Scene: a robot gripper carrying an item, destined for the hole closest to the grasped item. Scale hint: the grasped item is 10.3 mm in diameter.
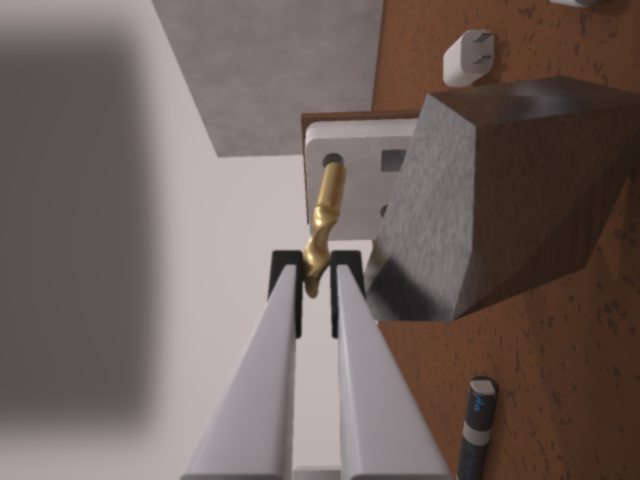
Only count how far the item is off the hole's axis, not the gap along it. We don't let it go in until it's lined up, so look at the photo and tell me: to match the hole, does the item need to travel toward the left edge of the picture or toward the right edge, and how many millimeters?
Toward the left edge, 1.1 mm

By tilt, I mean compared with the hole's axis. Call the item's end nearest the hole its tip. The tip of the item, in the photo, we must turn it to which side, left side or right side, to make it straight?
left

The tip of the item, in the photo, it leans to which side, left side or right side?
right

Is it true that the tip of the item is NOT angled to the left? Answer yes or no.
yes

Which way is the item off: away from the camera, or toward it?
toward
